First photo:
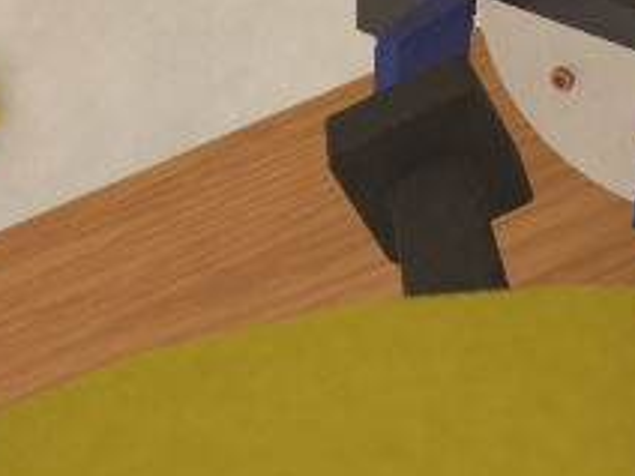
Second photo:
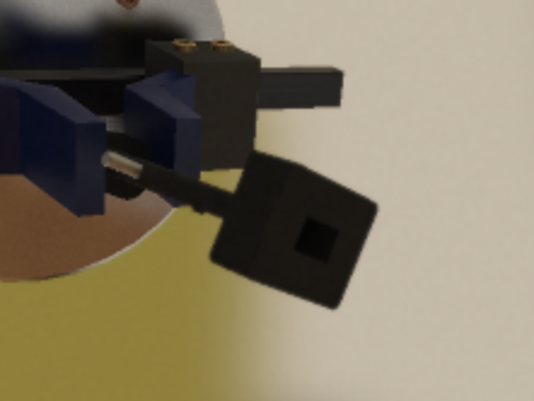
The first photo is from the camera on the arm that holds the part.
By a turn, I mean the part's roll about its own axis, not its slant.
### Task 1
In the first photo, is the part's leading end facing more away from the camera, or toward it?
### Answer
Away

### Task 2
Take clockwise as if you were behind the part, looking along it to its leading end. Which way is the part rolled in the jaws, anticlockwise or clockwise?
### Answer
Anticlockwise

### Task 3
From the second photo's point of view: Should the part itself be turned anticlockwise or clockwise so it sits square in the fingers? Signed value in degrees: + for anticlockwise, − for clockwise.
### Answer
26

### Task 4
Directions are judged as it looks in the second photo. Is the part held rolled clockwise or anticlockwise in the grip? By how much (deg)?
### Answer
Clockwise, 26°
